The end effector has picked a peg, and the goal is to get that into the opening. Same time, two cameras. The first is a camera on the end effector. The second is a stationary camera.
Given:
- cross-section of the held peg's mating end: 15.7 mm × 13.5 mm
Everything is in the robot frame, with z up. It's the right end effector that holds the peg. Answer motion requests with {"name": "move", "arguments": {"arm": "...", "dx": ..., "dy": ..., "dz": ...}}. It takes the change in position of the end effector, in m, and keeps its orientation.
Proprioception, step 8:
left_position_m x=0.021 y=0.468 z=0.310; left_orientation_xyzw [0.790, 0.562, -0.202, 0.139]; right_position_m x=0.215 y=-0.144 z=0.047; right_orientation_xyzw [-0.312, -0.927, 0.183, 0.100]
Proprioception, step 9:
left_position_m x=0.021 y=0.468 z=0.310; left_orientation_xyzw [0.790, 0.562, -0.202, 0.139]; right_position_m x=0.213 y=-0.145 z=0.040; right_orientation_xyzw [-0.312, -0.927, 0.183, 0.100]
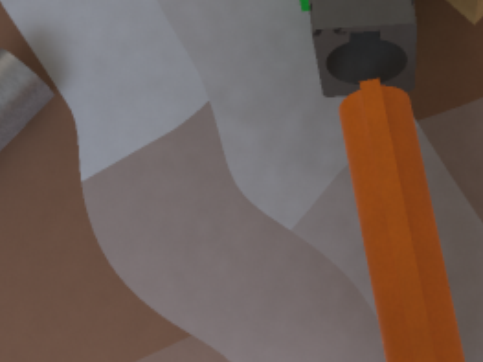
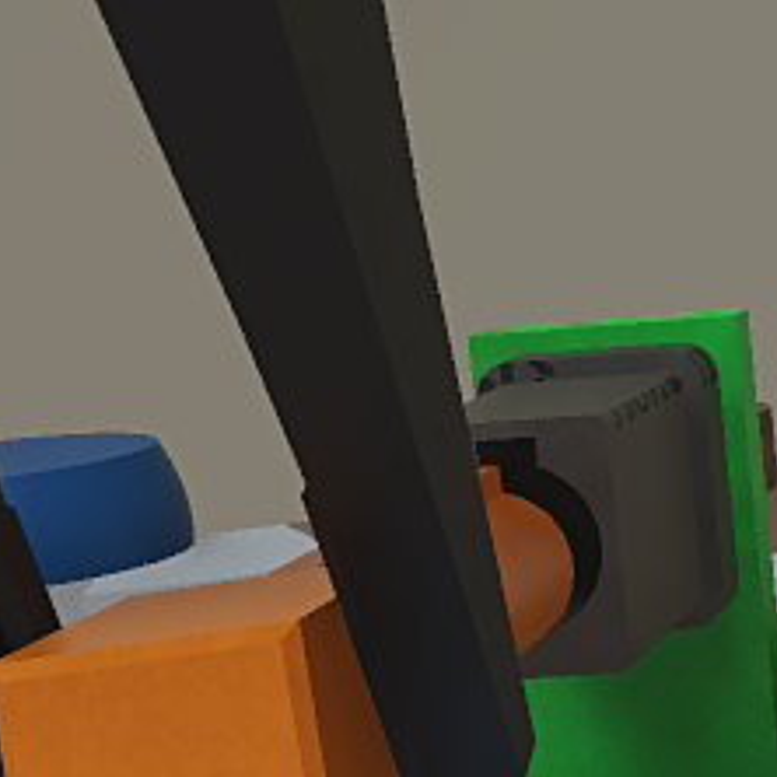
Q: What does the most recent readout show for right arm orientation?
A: [-0.312, -0.927, 0.183, 0.100]
